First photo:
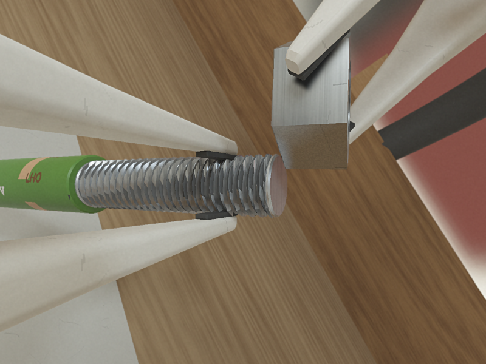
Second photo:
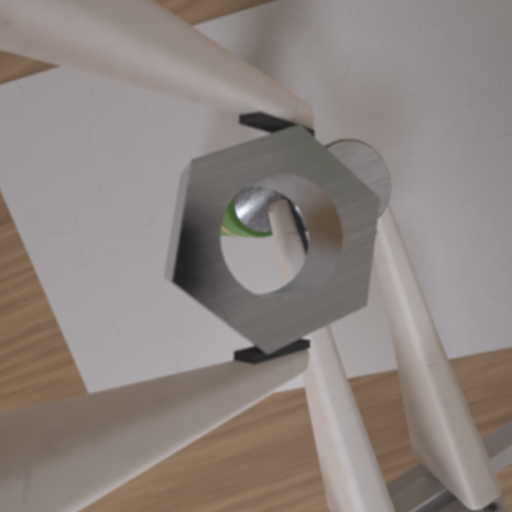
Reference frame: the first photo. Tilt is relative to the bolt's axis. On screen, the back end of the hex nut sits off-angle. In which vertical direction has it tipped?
Down

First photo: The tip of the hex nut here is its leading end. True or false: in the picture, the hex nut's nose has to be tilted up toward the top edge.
False

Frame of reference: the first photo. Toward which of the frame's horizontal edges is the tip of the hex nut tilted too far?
Toward the top edge

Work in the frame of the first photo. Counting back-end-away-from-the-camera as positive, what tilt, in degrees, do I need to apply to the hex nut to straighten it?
-2 degrees

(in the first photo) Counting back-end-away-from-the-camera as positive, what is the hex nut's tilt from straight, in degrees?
2 degrees

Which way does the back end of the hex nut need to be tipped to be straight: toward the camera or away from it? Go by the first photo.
The back end needs to be tipped toward the camera.

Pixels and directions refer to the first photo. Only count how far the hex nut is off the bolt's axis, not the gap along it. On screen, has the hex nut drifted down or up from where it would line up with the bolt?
Up

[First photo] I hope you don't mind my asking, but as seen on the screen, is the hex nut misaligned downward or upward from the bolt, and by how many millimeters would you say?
Upward, 23.6 mm

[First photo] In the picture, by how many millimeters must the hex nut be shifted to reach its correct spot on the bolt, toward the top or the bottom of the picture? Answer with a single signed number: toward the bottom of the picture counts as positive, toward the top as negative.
+23.6 mm
